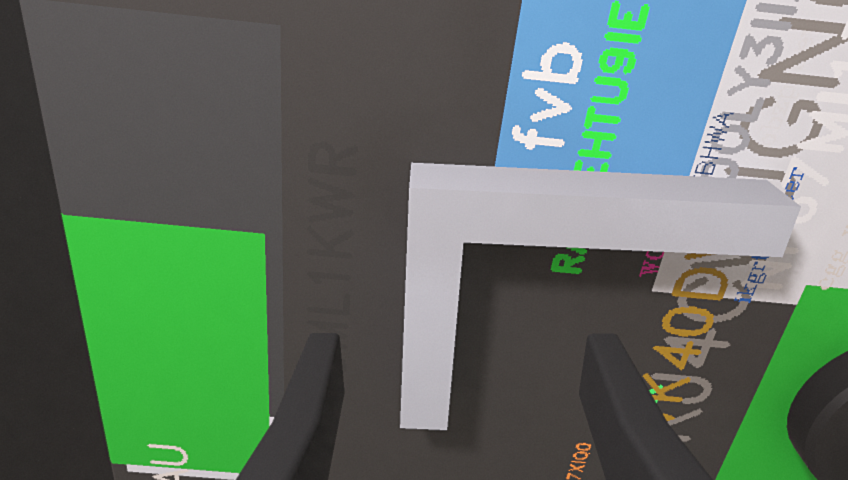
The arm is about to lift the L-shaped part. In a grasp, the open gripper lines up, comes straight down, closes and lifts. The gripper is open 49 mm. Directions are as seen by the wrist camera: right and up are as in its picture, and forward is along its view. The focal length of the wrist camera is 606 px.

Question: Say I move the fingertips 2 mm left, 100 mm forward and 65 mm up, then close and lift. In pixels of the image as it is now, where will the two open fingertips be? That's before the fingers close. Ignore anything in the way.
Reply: (374, 134) and (506, 134)

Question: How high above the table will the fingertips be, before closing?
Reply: 16 mm

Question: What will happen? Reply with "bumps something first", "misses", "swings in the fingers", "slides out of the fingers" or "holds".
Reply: misses

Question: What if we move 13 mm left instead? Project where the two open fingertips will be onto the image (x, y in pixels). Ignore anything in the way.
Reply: (278, 365) and (519, 366)

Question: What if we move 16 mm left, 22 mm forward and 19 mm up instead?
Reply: (287, 265) and (491, 265)
